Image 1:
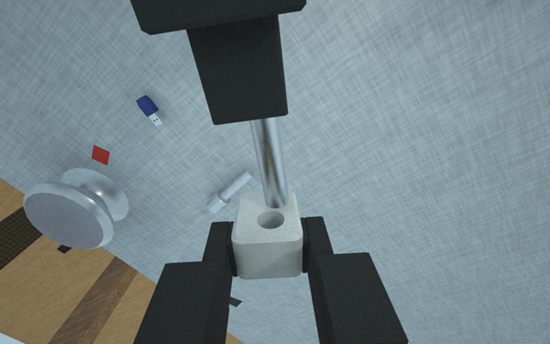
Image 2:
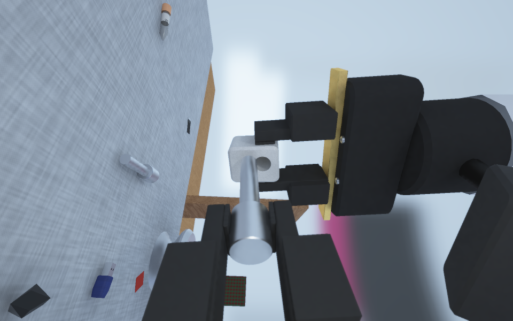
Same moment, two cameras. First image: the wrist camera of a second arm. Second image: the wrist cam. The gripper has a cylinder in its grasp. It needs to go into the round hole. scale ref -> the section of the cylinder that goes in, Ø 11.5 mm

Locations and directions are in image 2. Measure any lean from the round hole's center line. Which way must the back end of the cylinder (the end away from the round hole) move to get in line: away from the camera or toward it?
Toward it

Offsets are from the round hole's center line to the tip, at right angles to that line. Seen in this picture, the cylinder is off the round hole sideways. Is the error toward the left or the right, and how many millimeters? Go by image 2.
Toward the left, 10.0 mm

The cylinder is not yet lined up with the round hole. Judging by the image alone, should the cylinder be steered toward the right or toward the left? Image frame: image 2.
Toward the right

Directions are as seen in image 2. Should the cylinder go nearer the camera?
No

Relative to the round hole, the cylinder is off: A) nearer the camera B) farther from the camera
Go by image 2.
A

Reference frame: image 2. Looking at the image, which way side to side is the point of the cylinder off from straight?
Left
